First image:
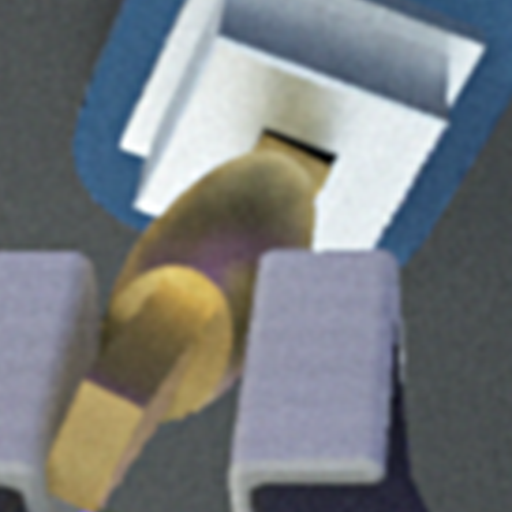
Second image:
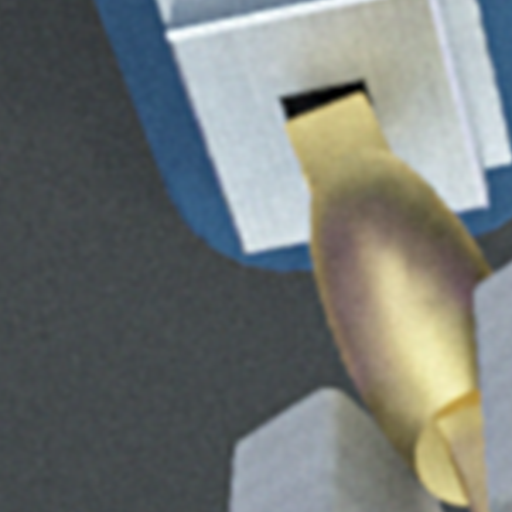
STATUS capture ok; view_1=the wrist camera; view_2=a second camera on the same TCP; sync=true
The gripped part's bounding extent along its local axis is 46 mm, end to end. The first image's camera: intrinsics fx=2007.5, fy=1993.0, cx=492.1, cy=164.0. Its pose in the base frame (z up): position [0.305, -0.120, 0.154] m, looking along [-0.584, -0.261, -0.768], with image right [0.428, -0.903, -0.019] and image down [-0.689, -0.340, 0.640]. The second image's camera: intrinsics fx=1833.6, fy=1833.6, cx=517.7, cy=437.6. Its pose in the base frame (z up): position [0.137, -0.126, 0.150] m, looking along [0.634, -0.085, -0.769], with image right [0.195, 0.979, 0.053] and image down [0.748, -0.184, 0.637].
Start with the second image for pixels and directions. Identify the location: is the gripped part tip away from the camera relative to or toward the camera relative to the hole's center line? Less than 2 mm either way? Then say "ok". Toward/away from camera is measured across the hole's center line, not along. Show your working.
The second image: leading end at (332, 136), hole at (332, 125)
The first image: leading end at (284, 182), hole at (287, 168)
Let g be the gap along the axis, d the offset away from the second image's camera, and s the offset to the right in the second image
s ≈ 0.0 mm
In the second image it looks 0.8 mm out along the axis: 0.5 g + 0.87 d = 0.8
In the first image it looks 1.1 mm out along the axis: 0.65 g - 0.64 d - 0.41 s = 1.1
Solving: g = 1.7 mm, d = 0.0 mm
So: ok
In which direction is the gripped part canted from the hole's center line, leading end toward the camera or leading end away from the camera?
Toward
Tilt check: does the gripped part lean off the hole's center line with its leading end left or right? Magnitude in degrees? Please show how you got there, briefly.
Leading end at (332, 136)
30 mm back along its center line: (473, 432)
If it were straight, that would be at (320, 387)
The difference has a component of 157.9 px right
At about 15.97 px/mm, that's 157.9 / 15.97 = 9.9 mm
Its rear end leans asin(9.9 / 30) = 19° that way, so its leading end points left
So: Left, 19 degrees
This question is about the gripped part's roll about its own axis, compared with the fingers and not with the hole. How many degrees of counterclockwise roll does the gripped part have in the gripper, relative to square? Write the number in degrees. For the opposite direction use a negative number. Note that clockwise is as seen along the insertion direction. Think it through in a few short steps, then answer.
Across its leading end, its midline runs from (293, 152) to (371, 121)
Square in the fingers, that would run from (302, 164) to (363, 109)
So it's rolled about 27° clockwise
So: -27
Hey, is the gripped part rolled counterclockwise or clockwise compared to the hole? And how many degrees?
Counterclockwise, 1 degree
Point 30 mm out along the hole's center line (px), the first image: (245, 444)
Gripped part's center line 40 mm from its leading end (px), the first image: (121, 404)
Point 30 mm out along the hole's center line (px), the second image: (320, 371)
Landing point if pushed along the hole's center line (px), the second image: (333, 125)
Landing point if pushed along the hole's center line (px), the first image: (286, 169)
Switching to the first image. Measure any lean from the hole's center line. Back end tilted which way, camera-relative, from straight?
Toward the camera.
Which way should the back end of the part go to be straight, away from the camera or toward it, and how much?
Away from the camera, 18 degrees.
